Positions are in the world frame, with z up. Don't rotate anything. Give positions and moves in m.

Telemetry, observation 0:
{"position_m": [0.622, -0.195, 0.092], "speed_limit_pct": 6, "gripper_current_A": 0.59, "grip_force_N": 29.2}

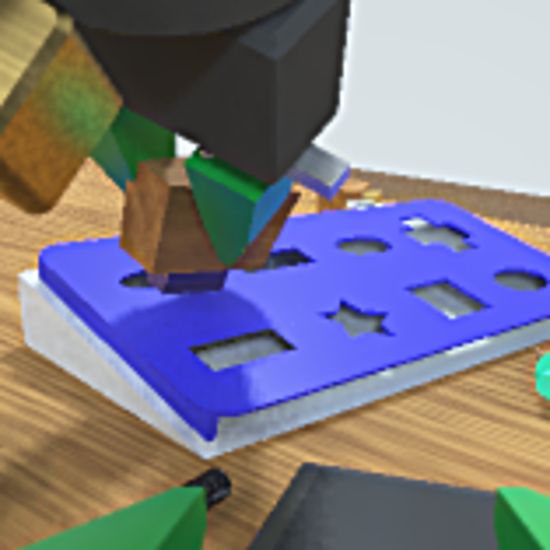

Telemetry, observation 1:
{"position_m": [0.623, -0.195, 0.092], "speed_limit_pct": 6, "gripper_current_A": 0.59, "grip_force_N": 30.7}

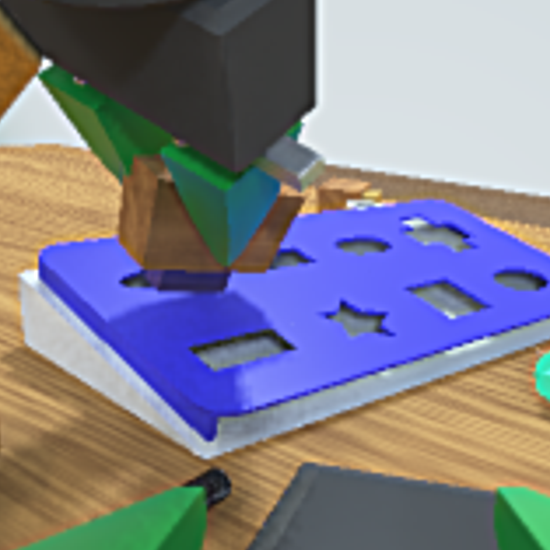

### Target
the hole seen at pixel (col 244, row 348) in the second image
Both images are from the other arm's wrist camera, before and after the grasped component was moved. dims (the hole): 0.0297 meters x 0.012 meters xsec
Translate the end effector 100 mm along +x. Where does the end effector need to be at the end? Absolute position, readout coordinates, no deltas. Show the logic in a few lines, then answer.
Now at [0.623, -0.195, 0.092]
Move by [0.100, 0.000, 0.000]
x: 0.623 + 0.100 = 0.723
y: -0.195 + 0.000 = -0.195
z: 0.092 + 0.000 = 0.092
So: [0.723, -0.195, 0.092]
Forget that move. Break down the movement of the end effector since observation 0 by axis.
[0.001, 0.000, 0.000]
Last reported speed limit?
6%
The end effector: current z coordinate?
0.092 m
